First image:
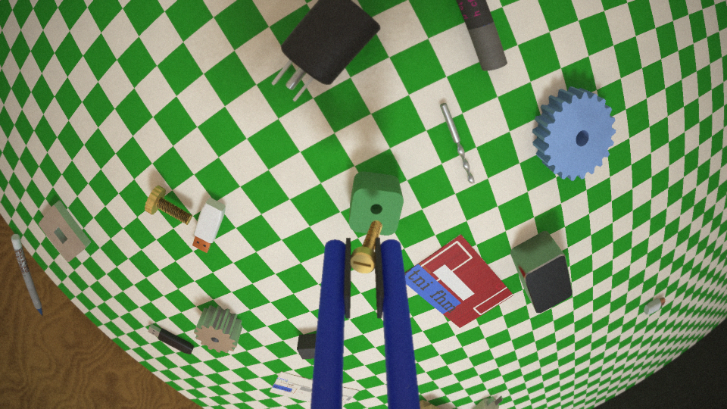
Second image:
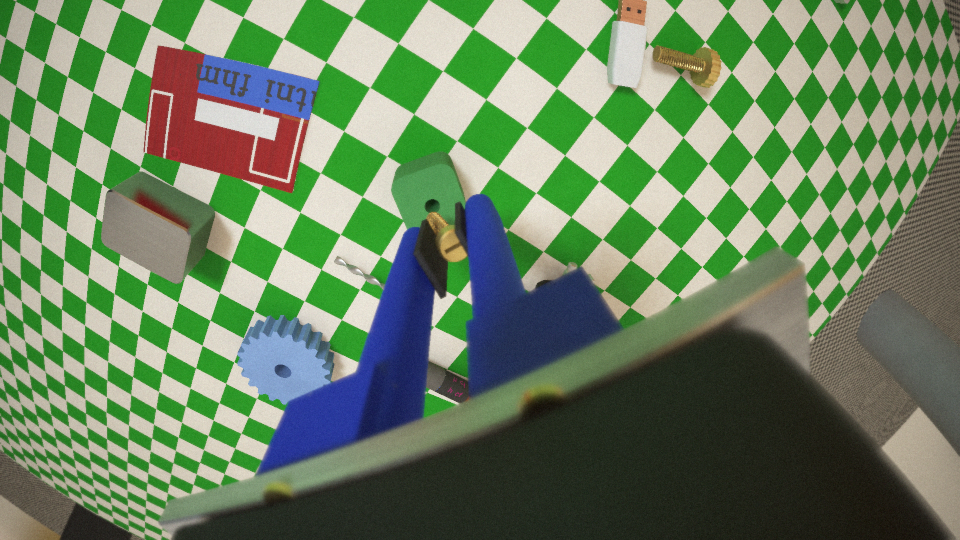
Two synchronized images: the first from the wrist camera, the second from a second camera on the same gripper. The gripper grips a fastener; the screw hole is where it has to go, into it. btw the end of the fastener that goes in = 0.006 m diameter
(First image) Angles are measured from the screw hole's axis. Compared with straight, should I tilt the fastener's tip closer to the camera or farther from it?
Closer to the camera.
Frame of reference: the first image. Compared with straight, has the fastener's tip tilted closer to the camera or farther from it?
Farther from the camera.
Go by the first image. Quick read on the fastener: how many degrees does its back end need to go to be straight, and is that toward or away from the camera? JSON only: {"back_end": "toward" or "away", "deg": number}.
{"back_end": "away", "deg": 2}
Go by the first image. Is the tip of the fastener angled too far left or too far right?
Too far right
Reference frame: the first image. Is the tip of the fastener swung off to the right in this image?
Yes.
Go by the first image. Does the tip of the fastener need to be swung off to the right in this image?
No.
